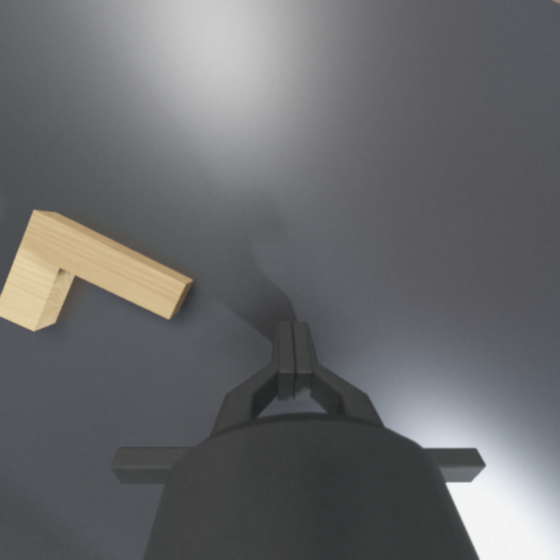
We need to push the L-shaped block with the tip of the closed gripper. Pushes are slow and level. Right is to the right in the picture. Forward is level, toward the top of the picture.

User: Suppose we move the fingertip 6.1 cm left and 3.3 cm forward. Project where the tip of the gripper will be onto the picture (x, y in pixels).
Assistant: [165, 270]

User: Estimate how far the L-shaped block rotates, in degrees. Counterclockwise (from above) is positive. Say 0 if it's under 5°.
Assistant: 10

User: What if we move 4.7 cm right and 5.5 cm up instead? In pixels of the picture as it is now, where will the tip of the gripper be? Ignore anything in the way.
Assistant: [453, 395]
